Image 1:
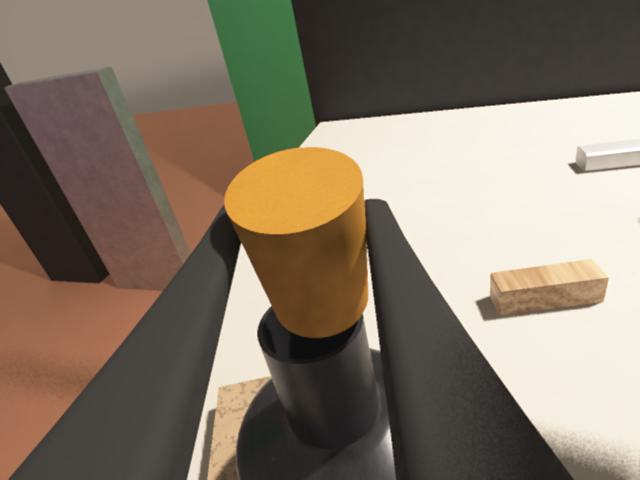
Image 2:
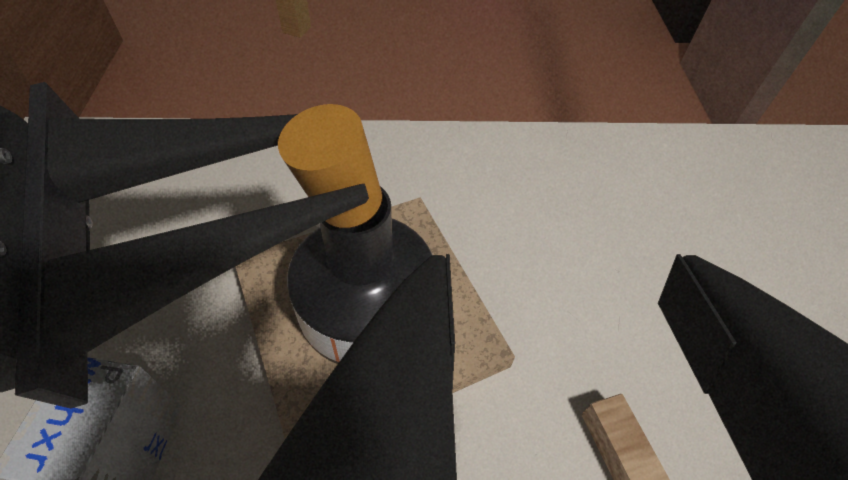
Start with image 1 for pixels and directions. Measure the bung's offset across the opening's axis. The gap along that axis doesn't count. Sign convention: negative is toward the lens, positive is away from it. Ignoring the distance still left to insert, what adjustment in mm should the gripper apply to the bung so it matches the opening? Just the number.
3.0

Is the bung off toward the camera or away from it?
toward

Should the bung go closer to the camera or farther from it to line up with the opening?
Farther

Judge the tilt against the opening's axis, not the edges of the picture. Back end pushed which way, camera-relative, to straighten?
Away from the camera.

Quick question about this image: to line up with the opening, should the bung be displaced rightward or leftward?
It should be displaced leftward.
